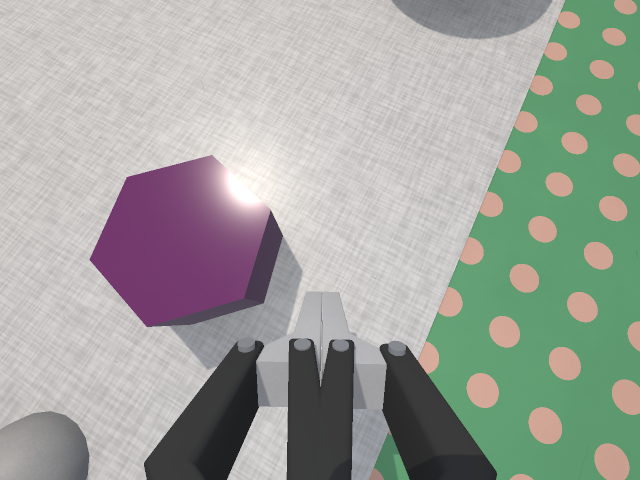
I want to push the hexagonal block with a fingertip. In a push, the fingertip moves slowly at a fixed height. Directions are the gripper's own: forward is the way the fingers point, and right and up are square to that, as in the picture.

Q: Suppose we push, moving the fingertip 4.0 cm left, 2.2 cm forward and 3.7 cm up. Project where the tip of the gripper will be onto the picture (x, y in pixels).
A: (234, 206)

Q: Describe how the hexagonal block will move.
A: It slides, and turns counterclockwise by about 20° (seen from above).
